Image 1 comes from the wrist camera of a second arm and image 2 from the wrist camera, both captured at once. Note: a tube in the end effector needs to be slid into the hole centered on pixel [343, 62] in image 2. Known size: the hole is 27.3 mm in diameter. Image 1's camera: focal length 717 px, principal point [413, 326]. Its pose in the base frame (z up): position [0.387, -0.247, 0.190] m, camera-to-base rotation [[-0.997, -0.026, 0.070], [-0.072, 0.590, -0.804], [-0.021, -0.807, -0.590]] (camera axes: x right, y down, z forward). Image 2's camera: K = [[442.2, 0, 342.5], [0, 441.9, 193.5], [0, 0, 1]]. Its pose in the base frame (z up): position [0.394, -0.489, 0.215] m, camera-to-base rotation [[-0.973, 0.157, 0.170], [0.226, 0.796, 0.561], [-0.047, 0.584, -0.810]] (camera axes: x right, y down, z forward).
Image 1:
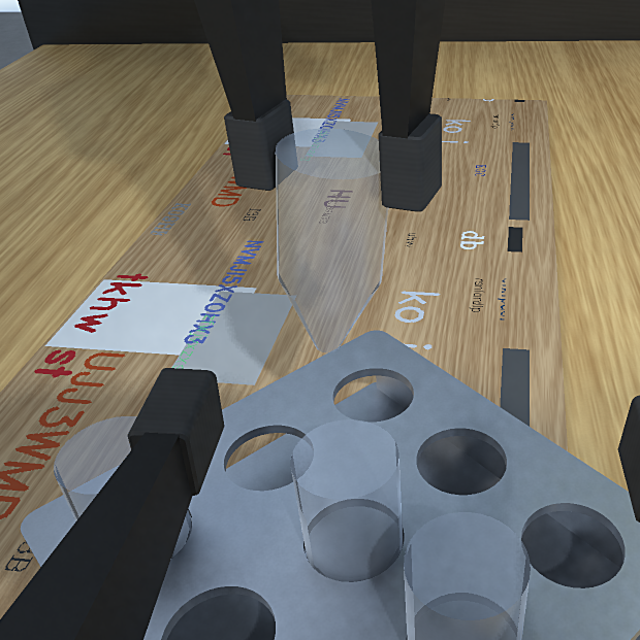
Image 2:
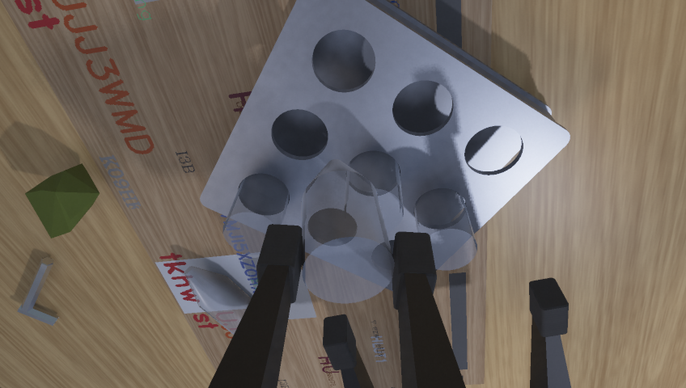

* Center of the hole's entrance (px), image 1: [373, 393]
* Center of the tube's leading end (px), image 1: [327, 345]
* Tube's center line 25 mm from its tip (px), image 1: [330, 269]
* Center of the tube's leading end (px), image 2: [335, 166]
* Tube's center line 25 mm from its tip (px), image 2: [340, 204]
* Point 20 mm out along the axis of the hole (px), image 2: [341, 79]
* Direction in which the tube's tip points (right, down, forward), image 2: [-0.08, -0.58, 0.81]
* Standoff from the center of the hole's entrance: 41 mm
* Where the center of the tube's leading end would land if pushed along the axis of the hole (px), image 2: [340, 119]
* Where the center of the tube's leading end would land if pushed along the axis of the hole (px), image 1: [339, 449]
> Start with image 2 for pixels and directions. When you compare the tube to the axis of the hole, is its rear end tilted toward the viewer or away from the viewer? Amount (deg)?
1° toward
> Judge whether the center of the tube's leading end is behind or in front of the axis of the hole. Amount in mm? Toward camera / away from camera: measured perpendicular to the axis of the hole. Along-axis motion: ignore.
27 mm behind
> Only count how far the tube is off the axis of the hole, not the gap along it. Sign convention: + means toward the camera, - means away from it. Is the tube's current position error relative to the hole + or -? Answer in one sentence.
The error is -.
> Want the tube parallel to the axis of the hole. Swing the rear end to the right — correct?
No
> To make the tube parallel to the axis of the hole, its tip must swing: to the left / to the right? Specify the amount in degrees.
7° right
